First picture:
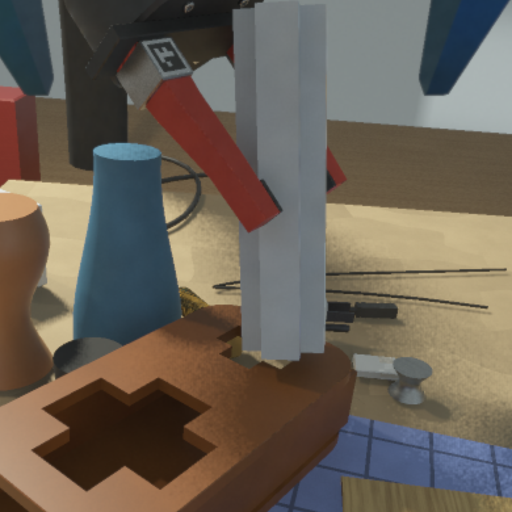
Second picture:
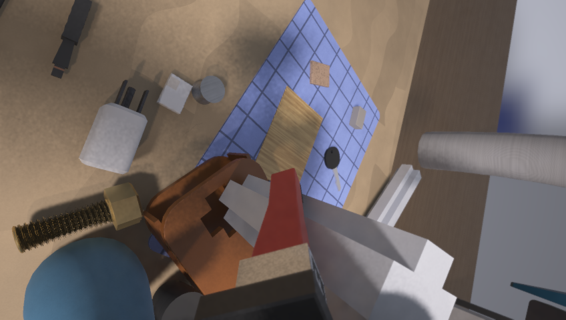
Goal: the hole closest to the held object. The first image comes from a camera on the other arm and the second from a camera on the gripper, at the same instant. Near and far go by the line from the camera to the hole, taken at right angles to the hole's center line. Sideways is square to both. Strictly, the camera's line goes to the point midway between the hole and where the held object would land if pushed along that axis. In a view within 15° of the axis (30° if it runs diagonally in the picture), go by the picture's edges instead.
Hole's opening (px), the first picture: [258, 346]
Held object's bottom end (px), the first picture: [284, 345]
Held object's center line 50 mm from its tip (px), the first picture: [283, 235]
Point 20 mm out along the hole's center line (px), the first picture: [262, 308]
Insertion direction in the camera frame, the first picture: [-0.08, 0.89, 0.46]
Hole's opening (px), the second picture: [227, 211]
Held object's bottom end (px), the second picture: [245, 200]
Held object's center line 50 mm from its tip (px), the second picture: [275, 219]
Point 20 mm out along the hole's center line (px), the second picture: [242, 217]
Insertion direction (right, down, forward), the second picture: [-0.66, -0.06, 0.75]
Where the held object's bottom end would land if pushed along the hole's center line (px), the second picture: [240, 199]
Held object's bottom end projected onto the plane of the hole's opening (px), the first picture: [282, 356]
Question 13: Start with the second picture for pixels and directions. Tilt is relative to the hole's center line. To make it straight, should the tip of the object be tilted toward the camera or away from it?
The tip should be tilted 12° toward the camera.
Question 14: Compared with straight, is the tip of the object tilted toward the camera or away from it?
The tip is tilted 12° away from the camera.
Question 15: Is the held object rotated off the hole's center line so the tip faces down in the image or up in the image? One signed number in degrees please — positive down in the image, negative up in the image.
-7
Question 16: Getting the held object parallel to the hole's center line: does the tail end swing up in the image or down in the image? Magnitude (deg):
Up, 7°
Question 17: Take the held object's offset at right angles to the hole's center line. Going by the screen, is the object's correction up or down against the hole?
The correction is down on the screen.
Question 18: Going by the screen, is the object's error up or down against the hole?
The error is up on the screen.
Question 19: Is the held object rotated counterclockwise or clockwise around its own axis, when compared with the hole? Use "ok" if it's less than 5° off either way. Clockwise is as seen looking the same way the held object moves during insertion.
Counterclockwise
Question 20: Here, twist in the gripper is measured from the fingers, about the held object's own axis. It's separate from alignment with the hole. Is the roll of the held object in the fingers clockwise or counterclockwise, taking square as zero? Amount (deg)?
Counterclockwise, 30°
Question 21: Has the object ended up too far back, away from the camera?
Yes
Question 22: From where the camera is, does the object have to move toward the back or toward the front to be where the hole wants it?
front
